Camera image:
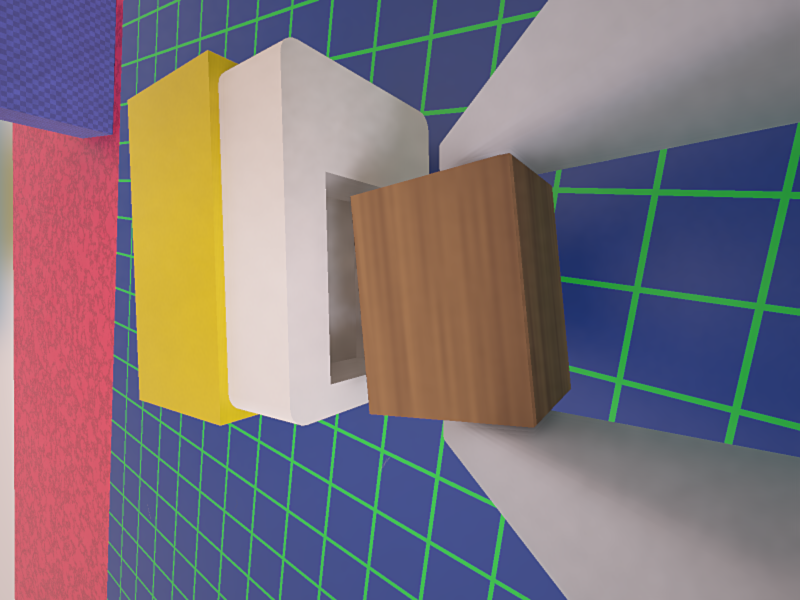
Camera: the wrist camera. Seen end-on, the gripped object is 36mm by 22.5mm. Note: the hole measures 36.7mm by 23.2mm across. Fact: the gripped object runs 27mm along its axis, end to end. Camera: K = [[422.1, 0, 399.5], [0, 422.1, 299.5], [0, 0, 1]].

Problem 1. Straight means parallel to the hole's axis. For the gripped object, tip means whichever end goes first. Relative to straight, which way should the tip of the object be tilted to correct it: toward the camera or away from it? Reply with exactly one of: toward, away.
away
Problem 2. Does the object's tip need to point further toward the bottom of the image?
No
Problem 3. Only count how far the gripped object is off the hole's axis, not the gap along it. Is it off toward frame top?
No
